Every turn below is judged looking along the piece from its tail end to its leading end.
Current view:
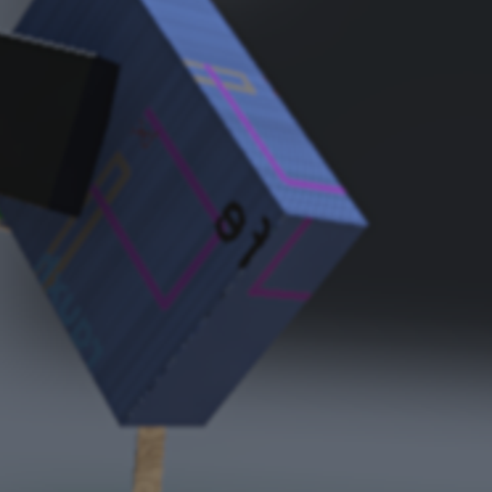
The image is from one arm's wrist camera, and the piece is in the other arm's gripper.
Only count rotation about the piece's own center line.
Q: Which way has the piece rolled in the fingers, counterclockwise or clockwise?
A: Clockwise
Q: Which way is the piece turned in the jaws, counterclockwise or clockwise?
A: Clockwise
